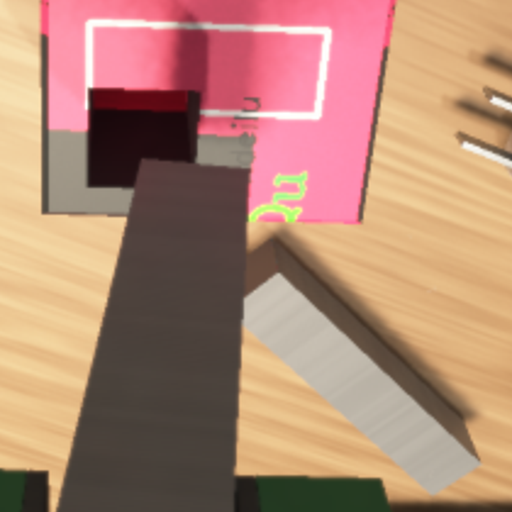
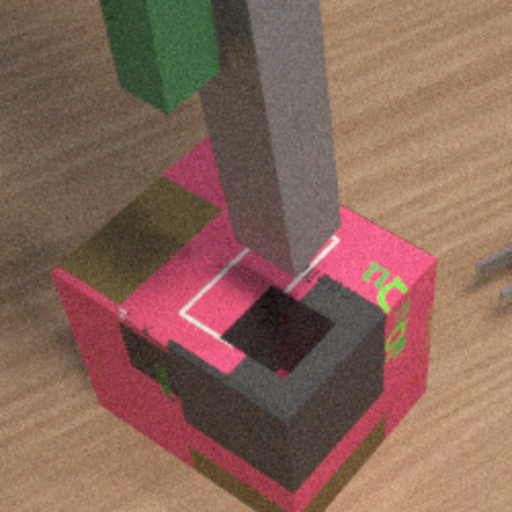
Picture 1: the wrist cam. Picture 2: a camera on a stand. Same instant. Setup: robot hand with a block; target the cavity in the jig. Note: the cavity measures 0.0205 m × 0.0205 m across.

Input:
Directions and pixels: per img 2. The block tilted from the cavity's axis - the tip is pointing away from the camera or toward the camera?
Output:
Away
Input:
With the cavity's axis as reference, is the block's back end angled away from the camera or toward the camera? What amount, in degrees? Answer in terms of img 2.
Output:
6.5° toward
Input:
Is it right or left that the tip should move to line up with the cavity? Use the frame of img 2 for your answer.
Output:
Left
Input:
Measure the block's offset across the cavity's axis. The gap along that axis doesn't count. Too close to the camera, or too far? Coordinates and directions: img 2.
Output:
Too far.
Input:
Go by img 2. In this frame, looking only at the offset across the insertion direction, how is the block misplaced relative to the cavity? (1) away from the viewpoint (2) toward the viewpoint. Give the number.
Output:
1
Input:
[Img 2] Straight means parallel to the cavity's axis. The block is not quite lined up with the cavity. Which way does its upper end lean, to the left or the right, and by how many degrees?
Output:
To the left, 3.0°
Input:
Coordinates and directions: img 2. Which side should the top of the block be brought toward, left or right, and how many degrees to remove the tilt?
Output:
Right, 3.0°
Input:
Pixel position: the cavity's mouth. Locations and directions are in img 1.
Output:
[142, 140]
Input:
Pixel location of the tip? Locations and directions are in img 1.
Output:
[192, 209]
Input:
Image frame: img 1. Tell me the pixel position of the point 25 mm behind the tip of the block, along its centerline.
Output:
[179, 303]
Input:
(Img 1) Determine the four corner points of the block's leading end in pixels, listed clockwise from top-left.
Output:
[141, 158], [250, 168], [241, 258], [138, 249]
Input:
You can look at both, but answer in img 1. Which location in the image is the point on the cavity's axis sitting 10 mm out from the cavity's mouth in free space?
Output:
[142, 164]
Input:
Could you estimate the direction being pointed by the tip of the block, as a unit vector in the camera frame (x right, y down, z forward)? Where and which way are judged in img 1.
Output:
[0.11, -0.48, 0.87]
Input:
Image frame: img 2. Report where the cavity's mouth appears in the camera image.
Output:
[278, 330]
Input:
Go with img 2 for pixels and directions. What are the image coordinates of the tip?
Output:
[288, 233]
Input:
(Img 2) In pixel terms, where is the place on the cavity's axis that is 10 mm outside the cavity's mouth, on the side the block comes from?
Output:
[275, 305]
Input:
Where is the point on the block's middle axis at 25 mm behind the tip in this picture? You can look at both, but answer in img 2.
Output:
[276, 163]
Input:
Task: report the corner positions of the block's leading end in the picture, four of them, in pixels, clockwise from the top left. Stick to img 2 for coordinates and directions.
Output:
[282, 190], [341, 225], [295, 278], [235, 241]
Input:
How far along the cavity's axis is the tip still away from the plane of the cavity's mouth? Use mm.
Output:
27.3 mm
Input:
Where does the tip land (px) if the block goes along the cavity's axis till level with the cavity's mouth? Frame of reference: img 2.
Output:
[295, 307]
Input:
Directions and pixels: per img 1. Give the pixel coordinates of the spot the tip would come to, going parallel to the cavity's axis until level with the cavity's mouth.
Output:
[185, 136]
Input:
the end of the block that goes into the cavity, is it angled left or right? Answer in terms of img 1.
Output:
right
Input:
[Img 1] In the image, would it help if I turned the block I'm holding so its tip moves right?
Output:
No
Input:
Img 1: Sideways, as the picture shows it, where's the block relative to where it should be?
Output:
Too far right
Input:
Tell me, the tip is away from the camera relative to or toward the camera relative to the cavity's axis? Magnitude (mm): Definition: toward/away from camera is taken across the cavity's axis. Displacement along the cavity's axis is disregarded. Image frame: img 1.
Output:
0.3 mm toward
